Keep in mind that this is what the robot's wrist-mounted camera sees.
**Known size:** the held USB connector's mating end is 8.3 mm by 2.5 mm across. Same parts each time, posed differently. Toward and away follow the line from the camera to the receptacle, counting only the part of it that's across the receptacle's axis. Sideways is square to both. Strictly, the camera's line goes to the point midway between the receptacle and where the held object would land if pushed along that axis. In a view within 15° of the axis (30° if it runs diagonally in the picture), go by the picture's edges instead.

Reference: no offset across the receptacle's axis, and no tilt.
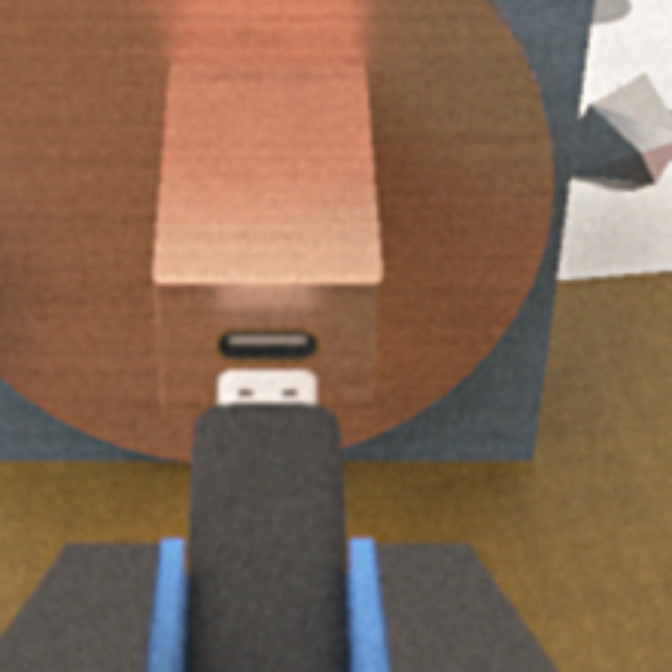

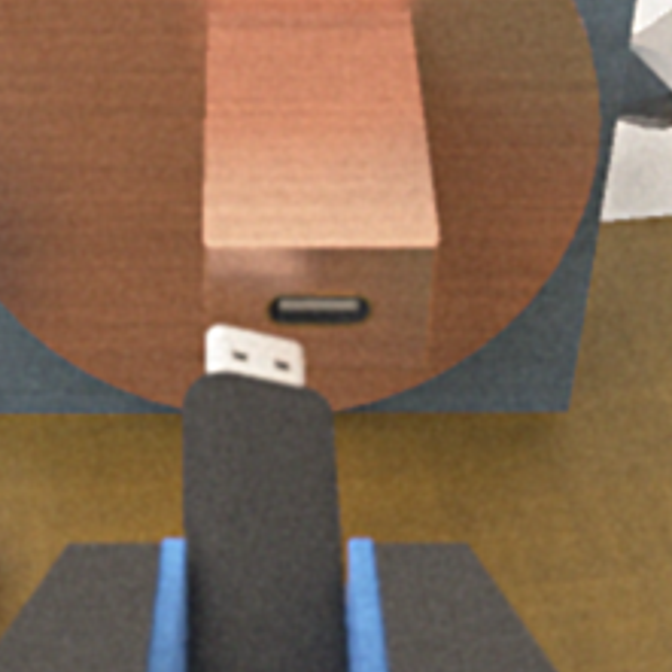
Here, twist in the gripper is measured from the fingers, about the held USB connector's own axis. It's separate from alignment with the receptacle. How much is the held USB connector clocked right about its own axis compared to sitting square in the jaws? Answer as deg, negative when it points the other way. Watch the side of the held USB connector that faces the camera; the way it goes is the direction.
+19
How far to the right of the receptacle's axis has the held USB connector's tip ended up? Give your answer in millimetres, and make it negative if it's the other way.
-5.5
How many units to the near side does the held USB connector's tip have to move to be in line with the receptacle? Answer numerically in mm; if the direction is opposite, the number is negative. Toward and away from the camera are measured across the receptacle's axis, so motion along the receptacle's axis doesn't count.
-0.2

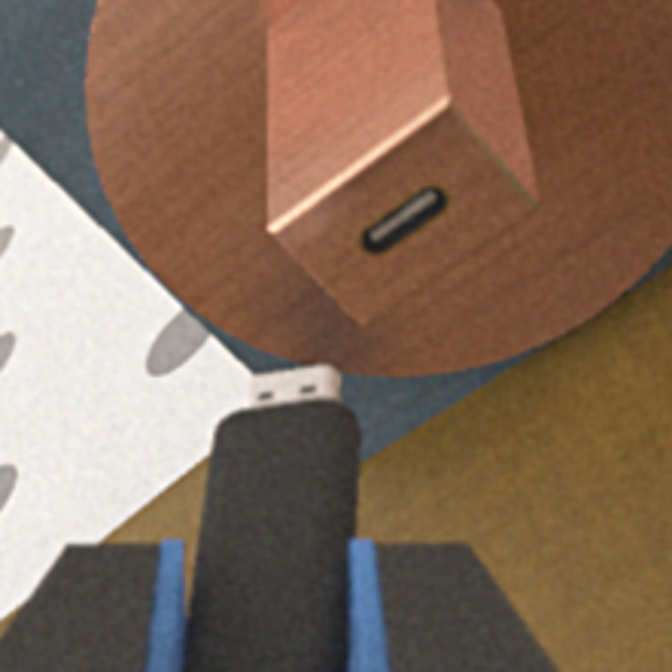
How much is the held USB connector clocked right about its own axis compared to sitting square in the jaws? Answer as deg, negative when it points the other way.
-13
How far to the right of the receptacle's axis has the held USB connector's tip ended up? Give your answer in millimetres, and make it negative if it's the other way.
-10.3
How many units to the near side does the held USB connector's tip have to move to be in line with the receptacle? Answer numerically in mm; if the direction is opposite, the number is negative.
+7.4

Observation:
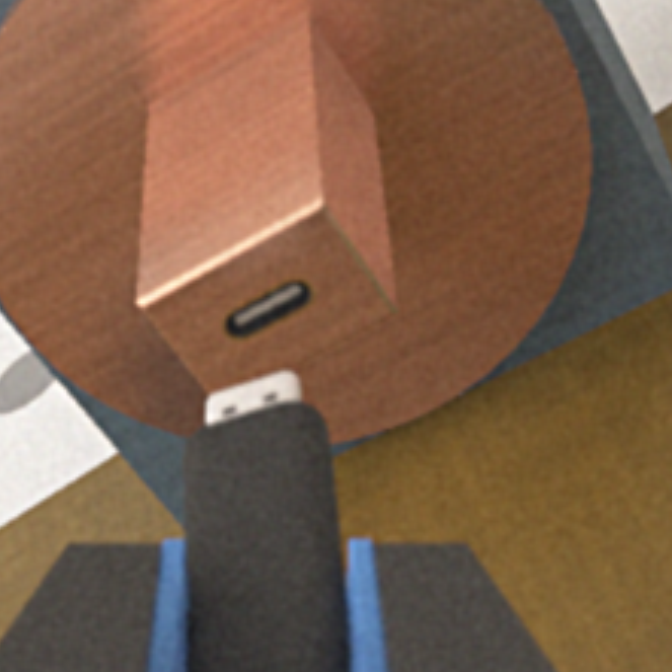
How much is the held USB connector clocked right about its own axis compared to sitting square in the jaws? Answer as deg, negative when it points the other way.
-20
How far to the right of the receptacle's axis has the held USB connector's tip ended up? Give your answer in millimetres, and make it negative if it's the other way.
-1.5
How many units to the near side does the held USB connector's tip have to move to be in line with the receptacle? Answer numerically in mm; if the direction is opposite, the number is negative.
+0.7

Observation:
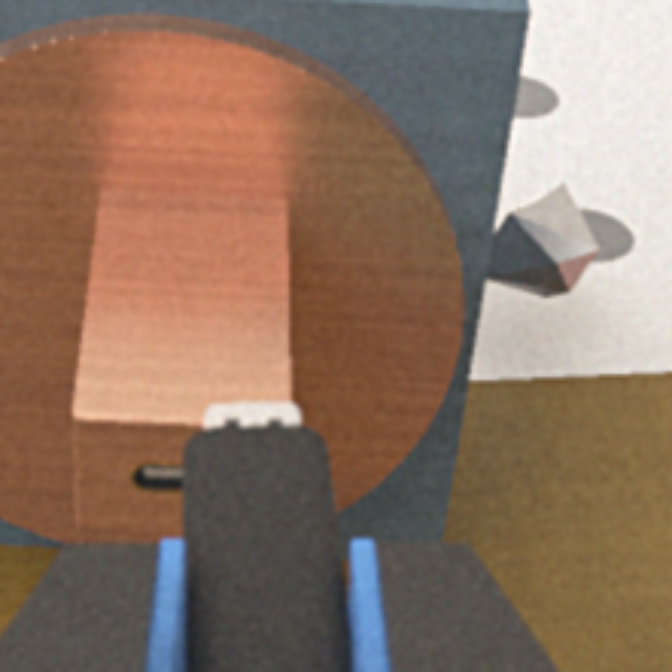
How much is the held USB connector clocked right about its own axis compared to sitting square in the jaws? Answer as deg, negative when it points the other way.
0
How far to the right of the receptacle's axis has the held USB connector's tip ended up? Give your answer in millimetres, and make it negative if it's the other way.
+6.2
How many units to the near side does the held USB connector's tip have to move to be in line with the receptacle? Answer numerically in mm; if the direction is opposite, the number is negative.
-10.1

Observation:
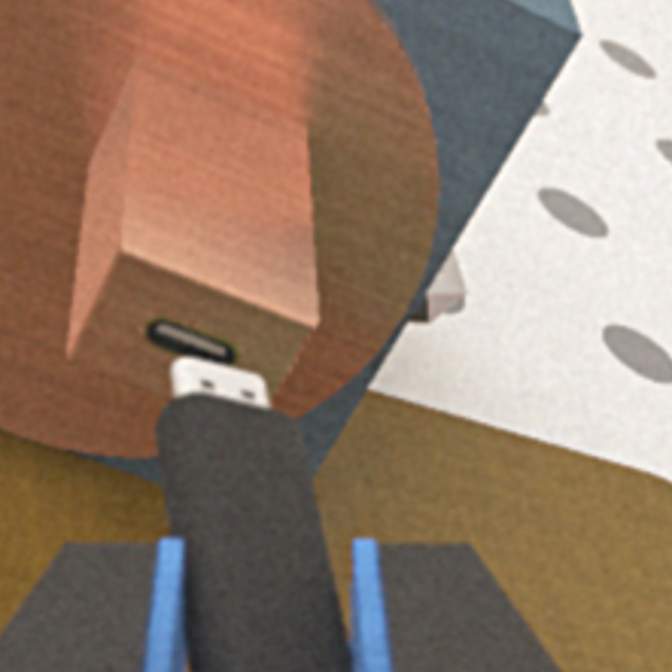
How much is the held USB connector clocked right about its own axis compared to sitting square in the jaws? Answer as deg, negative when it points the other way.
+23
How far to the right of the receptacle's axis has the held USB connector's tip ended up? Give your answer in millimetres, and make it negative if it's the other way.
+2.4
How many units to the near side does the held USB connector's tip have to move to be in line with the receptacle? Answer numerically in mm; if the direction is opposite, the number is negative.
-4.9

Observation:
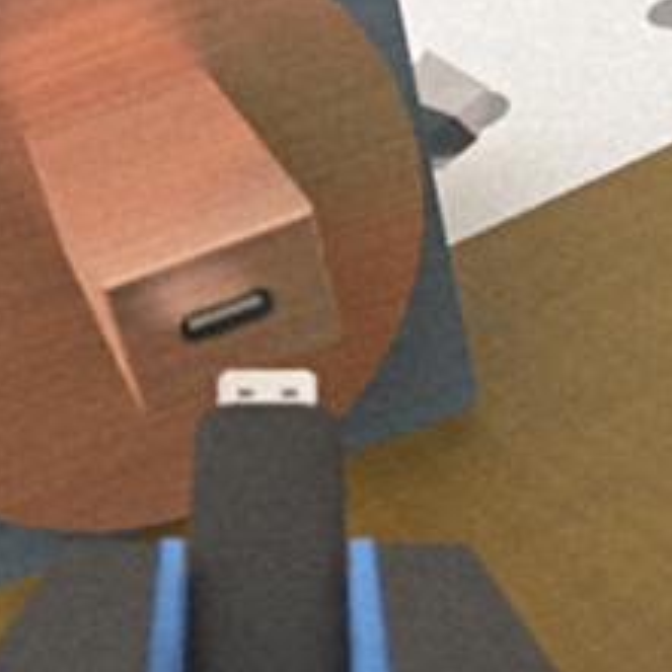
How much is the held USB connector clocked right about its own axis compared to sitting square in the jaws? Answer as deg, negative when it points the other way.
0
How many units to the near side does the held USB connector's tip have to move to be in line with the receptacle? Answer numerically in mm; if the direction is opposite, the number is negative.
+3.1

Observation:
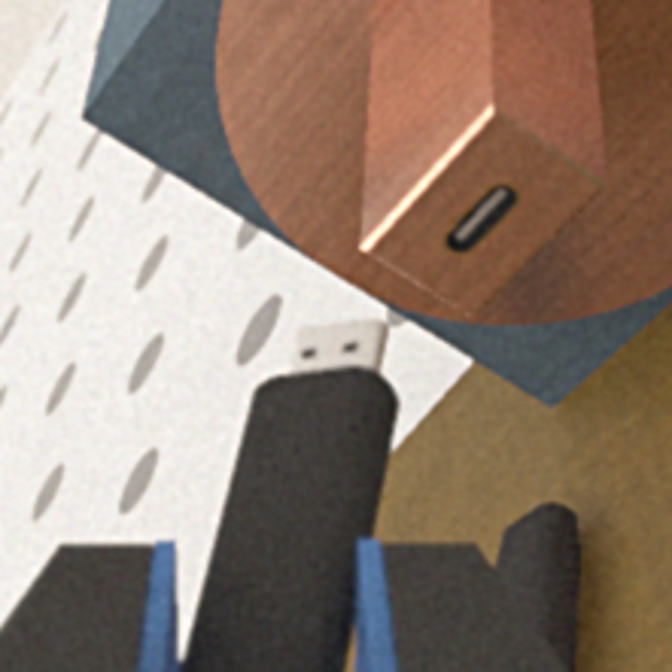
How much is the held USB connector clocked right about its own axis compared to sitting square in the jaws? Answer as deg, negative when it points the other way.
-23
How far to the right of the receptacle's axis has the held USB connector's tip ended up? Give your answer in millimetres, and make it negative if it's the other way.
-11.8
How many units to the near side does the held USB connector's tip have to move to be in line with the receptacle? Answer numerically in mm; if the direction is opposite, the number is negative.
-6.6
